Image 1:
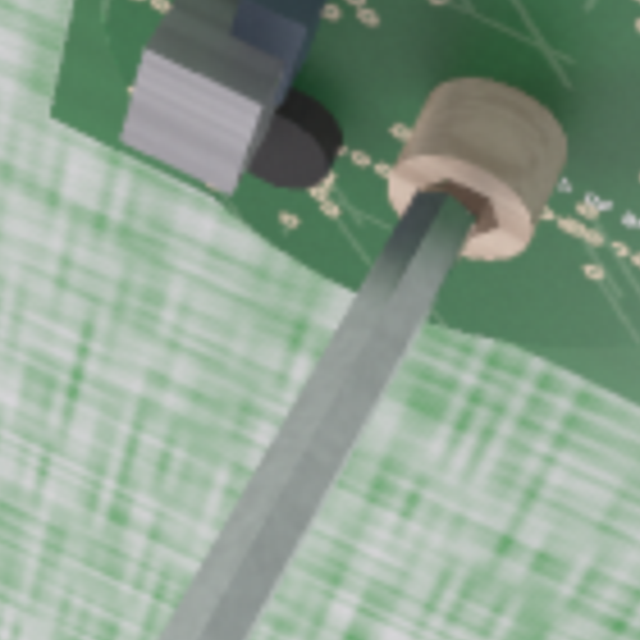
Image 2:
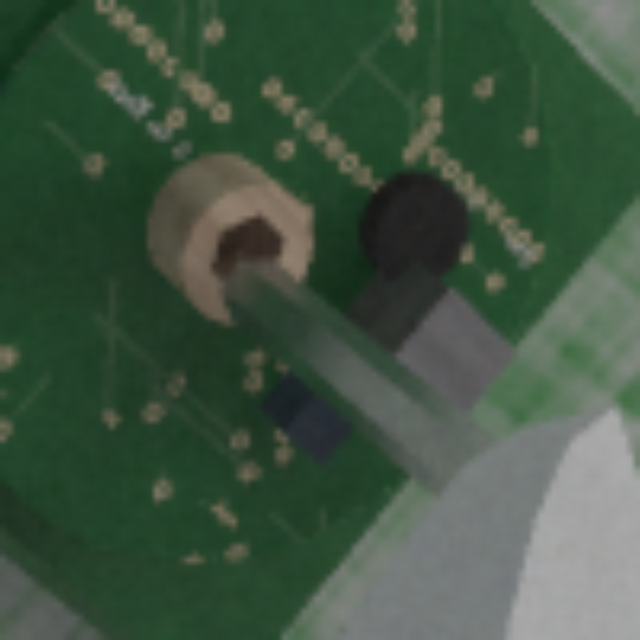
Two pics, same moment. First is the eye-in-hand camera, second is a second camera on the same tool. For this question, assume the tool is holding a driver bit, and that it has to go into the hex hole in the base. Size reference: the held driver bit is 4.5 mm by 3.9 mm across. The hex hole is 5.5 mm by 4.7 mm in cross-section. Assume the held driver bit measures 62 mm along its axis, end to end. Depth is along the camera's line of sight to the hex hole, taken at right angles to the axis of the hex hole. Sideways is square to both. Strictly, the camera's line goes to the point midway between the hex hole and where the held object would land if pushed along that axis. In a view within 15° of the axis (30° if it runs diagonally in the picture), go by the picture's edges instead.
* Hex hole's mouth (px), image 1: [459, 208]
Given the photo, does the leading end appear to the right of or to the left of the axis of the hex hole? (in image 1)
Left
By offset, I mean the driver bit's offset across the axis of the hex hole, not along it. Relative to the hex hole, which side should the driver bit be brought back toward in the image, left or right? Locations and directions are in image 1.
Right
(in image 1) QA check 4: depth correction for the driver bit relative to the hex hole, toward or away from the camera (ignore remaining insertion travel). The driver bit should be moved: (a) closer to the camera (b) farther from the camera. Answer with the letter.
b
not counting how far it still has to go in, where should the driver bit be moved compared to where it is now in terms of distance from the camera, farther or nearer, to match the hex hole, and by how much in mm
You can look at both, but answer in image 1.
farther, 1.5 mm
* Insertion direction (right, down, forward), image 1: [0.40, -0.72, 0.56]
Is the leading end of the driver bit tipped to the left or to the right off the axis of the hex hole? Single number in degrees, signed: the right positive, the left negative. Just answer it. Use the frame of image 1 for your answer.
3
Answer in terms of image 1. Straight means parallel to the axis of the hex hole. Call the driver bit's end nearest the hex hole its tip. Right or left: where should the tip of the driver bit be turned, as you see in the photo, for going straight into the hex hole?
left
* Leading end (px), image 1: [445, 211]
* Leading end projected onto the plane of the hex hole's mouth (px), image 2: [239, 277]
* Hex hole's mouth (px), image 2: [248, 254]
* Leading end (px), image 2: [249, 286]
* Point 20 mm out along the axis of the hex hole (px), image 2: [379, 371]
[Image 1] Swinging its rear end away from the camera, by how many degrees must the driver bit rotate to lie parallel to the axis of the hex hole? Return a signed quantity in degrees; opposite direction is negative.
-1
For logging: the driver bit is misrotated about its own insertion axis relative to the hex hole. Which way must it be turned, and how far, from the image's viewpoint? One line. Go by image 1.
counterclockwise 24 degrees
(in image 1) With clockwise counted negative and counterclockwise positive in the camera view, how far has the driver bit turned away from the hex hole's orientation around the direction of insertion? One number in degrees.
-24°
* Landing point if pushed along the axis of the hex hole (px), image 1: [455, 191]
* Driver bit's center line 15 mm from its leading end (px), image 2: [357, 377]
